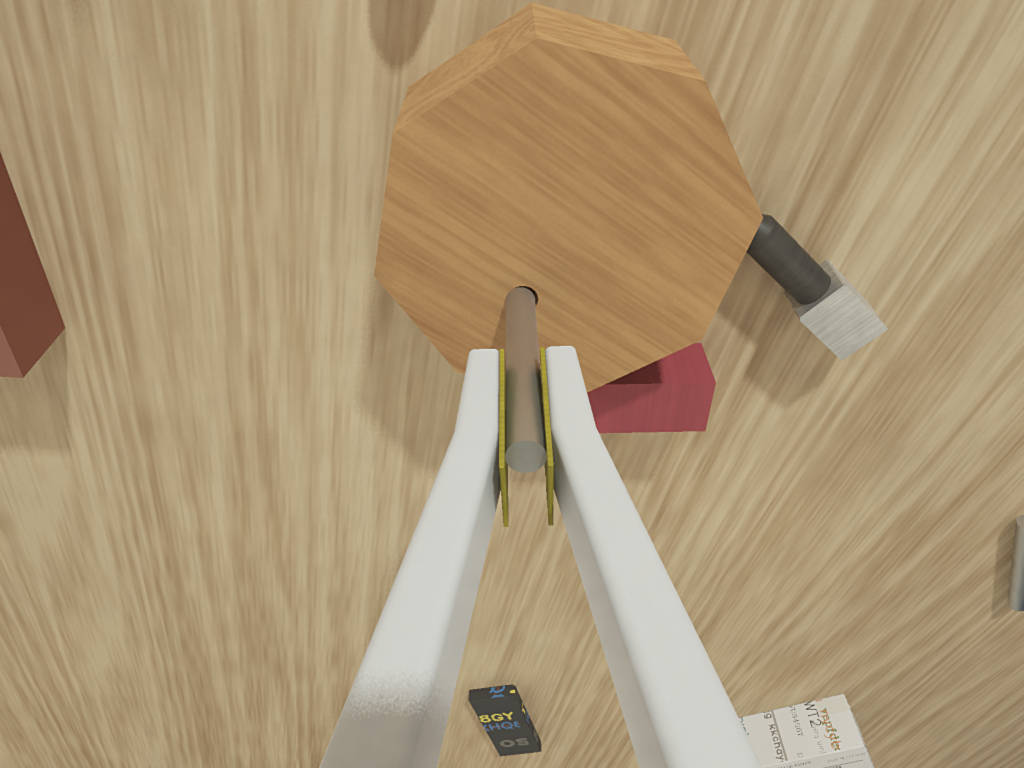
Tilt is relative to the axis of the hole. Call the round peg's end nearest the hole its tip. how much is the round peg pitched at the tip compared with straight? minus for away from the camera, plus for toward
-6°
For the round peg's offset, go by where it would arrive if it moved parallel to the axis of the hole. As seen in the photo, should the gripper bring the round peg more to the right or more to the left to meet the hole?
It should bring it more to the right.
